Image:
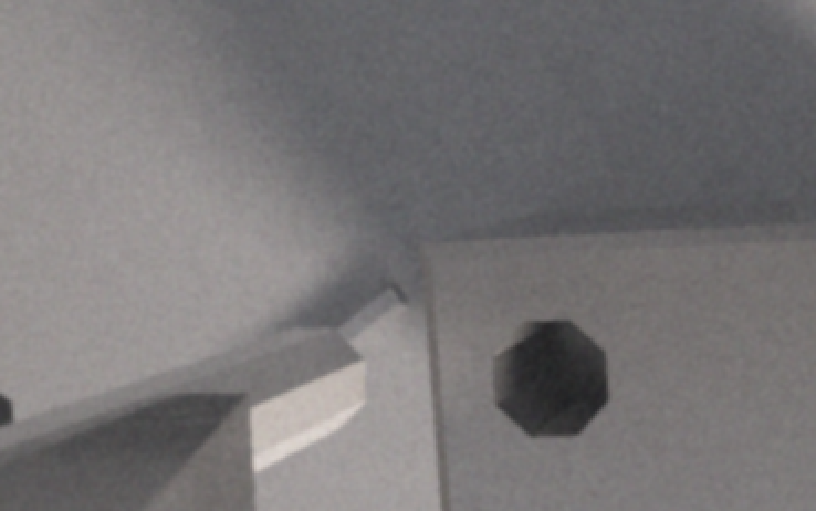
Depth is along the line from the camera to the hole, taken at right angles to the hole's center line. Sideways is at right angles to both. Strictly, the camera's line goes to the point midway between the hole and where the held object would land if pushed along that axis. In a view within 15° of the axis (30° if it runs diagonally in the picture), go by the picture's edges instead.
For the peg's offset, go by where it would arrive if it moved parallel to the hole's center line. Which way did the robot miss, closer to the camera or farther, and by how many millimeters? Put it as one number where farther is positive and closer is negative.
+17 mm
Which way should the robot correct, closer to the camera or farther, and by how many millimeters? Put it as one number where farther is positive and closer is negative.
-17 mm
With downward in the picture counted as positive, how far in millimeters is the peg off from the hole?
-9 mm
